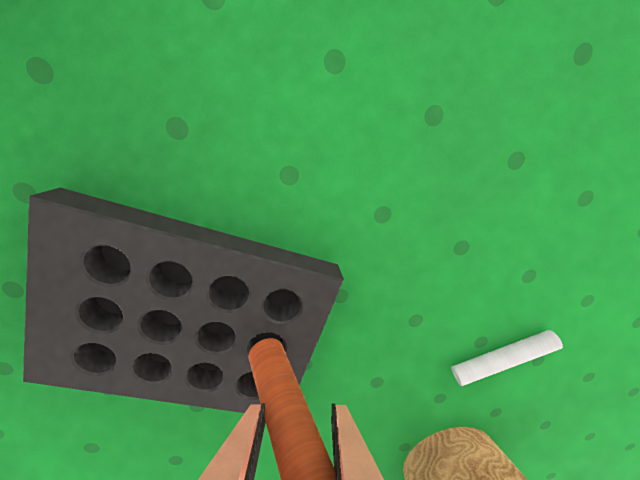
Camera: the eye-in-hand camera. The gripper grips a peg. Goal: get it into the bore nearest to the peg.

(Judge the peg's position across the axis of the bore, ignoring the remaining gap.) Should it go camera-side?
No.
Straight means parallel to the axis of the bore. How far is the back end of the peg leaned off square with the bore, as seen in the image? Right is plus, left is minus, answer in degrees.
17°
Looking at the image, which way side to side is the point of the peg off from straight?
Left
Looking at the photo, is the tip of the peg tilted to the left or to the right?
To the left.
